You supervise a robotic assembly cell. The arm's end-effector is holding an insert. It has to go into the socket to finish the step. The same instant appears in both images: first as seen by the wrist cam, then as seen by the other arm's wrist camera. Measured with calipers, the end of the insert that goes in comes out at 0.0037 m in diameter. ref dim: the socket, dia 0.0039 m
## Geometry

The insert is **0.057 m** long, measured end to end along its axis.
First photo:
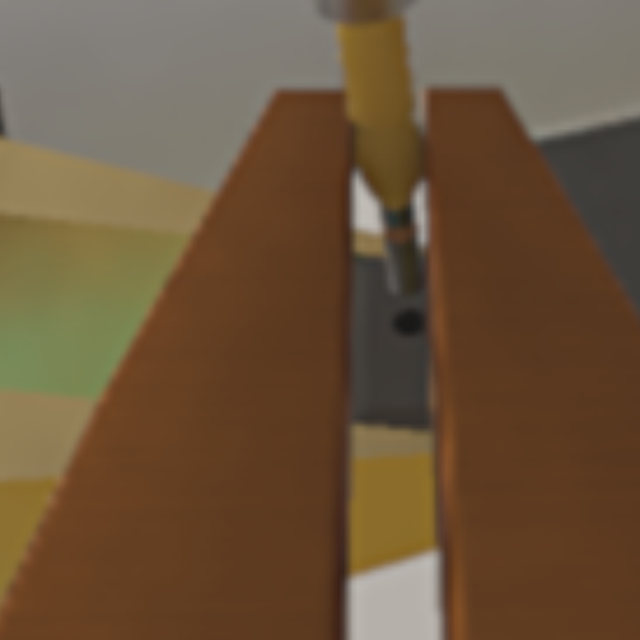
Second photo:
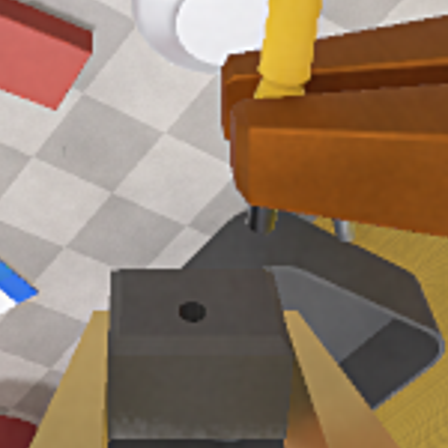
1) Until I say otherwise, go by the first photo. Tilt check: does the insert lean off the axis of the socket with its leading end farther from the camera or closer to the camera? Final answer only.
Farther
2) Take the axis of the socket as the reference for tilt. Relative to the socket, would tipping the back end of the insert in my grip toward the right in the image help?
Yes
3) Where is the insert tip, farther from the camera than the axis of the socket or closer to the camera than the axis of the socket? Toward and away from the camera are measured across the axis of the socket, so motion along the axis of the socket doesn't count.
Closer
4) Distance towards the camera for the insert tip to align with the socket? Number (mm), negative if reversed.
-8.5
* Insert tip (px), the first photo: (408, 282)
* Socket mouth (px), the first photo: (410, 322)
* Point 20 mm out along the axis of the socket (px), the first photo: (402, 176)
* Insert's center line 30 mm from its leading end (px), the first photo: (373, 45)
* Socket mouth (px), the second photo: (192, 311)
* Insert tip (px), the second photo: (260, 225)
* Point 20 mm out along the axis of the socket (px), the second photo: (197, 185)
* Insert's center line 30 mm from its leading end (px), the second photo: (292, 18)
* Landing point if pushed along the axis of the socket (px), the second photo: (254, 311)
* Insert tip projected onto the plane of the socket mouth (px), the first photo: (413, 384)
